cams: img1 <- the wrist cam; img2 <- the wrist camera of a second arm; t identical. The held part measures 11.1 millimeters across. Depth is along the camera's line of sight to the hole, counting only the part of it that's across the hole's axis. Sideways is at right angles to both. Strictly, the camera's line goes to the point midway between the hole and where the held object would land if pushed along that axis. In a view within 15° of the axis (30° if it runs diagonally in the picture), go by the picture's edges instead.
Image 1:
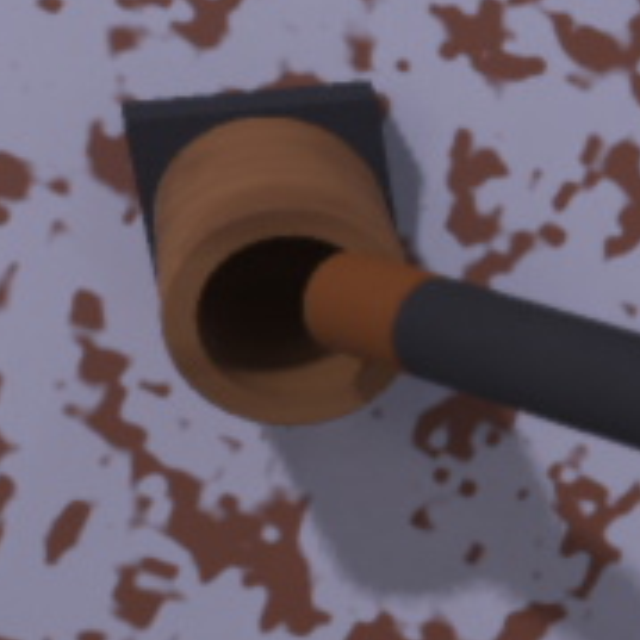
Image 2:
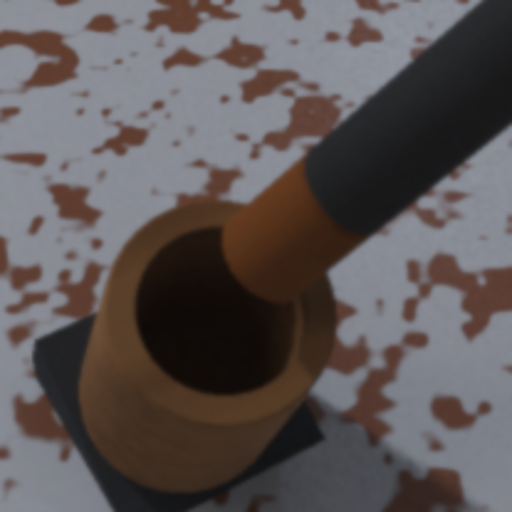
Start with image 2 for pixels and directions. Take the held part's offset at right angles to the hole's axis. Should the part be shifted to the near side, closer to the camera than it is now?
Yes
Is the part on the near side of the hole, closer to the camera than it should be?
No
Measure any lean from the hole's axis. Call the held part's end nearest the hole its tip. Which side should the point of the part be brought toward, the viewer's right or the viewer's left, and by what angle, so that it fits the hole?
The viewer's right, 17.8°
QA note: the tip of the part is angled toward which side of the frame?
Left
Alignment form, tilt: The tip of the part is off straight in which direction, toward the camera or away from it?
The tip is off straight by 28.1° toward the camera.
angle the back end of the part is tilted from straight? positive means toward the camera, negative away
-28.1°
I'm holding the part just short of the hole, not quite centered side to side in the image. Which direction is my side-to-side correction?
Leftward.
